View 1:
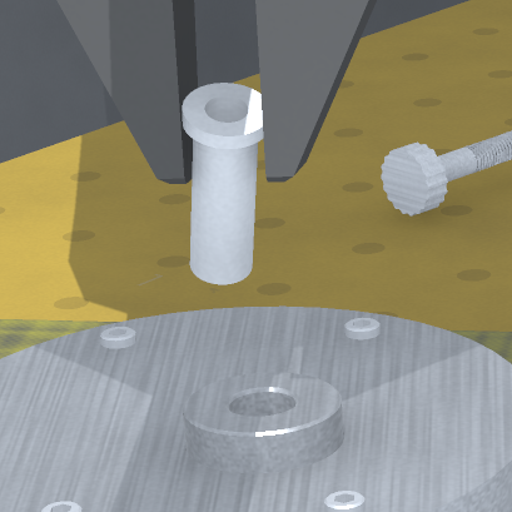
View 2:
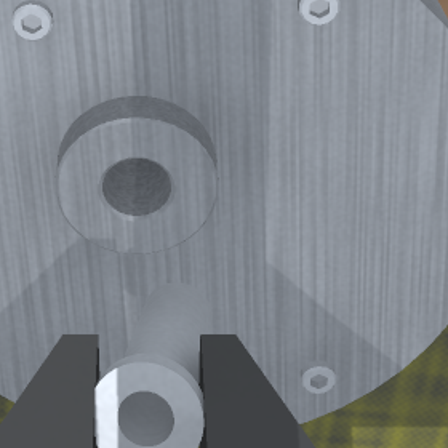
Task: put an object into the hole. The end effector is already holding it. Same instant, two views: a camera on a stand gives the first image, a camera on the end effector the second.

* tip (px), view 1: (221, 264)
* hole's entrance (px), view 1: (262, 401)
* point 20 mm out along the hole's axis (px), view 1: (250, 259)
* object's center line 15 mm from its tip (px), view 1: (224, 174)
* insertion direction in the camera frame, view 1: [0.03, 0.91, 0.41]
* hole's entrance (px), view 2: (136, 189)
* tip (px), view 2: (177, 316)
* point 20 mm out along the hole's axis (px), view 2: (135, 294)
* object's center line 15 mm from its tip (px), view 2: (160, 371)
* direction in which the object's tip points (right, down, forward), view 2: [0.15, -0.08, 0.99]
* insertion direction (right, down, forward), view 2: [0.00, -0.41, 0.91]
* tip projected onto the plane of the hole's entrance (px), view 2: (174, 225)
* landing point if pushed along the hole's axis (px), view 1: (231, 385)
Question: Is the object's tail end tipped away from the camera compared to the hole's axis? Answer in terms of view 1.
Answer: no
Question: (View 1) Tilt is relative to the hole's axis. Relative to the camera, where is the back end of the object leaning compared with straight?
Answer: Toward the camera
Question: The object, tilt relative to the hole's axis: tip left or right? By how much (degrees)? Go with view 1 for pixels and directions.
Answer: 5° left
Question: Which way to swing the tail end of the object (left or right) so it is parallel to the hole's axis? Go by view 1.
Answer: left
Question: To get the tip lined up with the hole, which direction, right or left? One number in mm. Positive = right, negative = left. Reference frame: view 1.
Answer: 4
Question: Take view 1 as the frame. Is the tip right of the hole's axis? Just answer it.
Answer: no
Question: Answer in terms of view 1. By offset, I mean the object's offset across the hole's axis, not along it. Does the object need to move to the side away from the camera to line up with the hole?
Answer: No
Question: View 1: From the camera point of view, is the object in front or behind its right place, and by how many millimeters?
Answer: Behind, 6 mm
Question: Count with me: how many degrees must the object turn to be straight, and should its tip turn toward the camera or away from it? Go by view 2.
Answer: 19 degrees, toward the camera.
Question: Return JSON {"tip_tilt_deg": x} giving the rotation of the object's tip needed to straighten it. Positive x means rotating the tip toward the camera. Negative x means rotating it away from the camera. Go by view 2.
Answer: {"tip_tilt_deg": 19}
